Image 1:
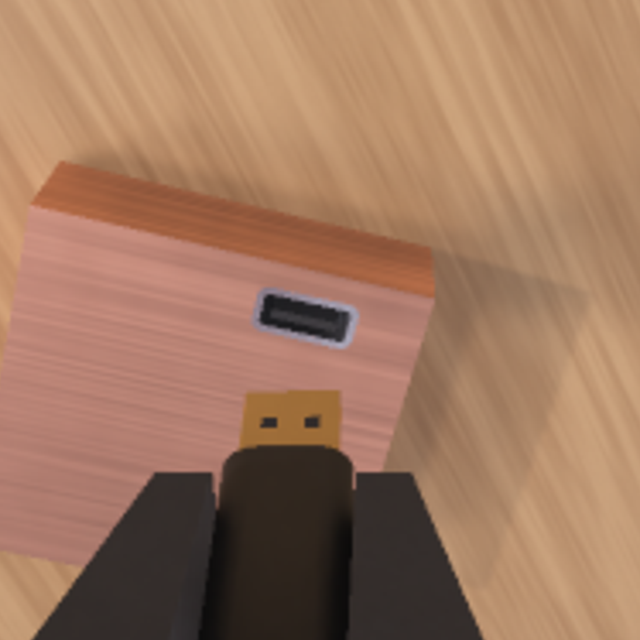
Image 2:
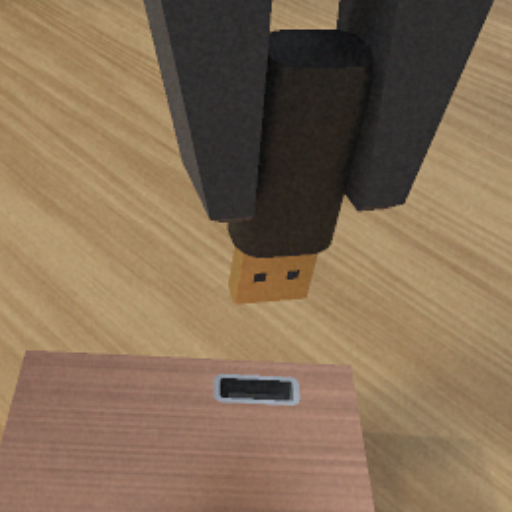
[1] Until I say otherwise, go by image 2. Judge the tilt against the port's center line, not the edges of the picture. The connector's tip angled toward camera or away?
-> away

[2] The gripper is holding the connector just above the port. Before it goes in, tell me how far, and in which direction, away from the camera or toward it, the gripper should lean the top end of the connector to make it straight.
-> 7.9 degrees, away from the camera

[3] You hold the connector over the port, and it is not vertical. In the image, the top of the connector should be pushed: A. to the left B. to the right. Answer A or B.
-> A

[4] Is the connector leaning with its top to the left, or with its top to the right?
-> Top to the right

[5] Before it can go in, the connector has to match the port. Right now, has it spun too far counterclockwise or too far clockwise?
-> counterclockwise

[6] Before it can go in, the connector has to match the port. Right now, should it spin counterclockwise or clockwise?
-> clockwise

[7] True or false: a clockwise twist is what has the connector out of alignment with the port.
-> False
